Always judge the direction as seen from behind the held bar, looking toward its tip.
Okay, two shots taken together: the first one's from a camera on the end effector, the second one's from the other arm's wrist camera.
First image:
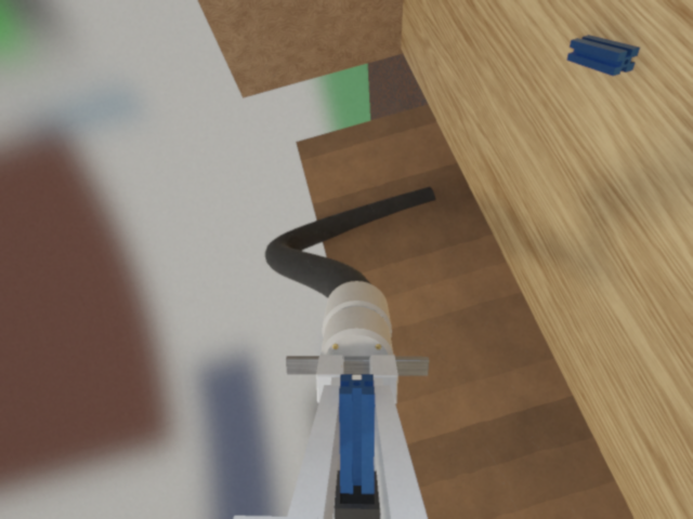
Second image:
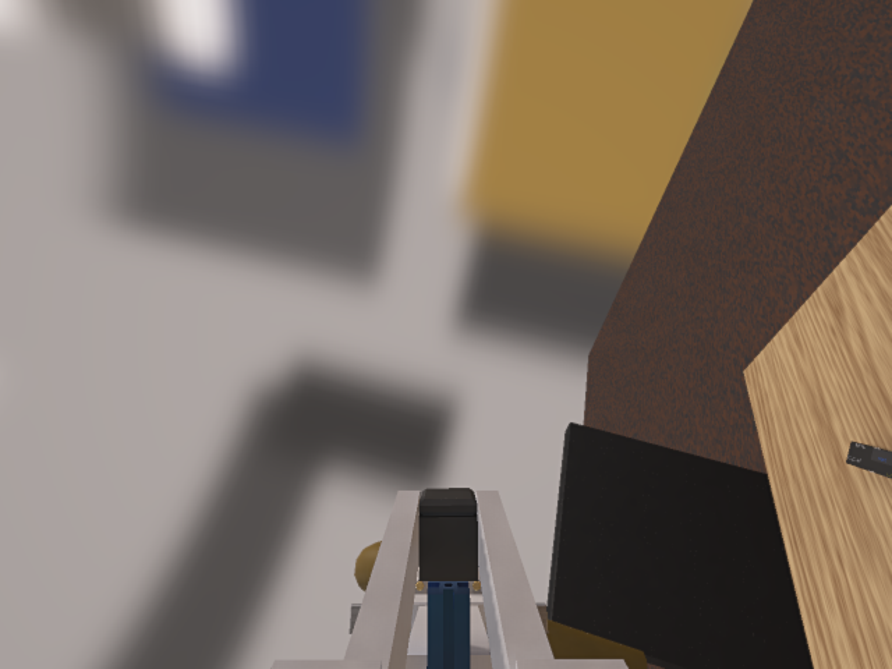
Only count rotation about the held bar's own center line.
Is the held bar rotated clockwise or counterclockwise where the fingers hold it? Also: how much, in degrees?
0°
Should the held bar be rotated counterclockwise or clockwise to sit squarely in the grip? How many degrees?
0°
